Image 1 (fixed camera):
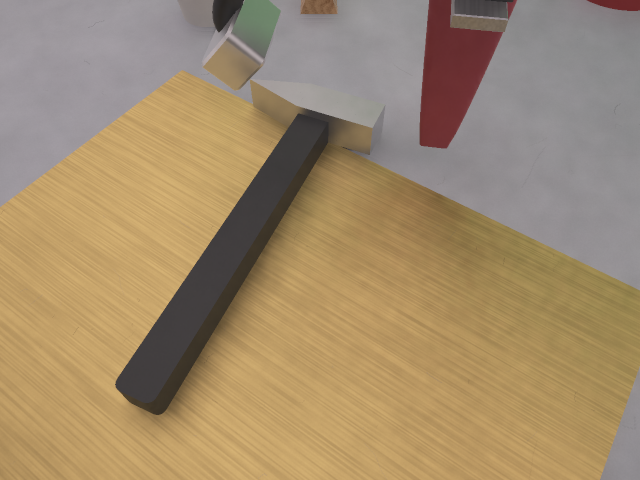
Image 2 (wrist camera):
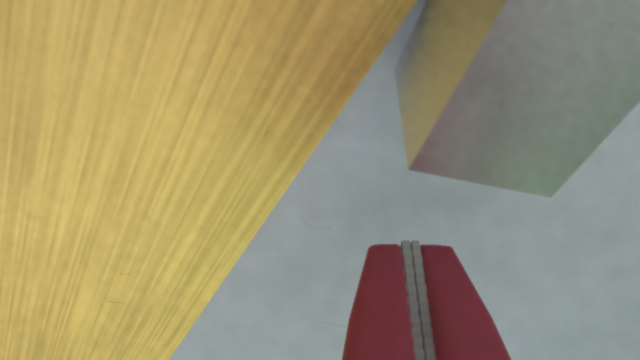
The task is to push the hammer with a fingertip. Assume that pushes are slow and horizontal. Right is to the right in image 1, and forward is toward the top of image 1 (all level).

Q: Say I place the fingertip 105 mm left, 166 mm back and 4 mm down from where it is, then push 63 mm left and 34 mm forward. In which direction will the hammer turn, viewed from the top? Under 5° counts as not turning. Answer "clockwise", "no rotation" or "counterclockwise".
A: clockwise
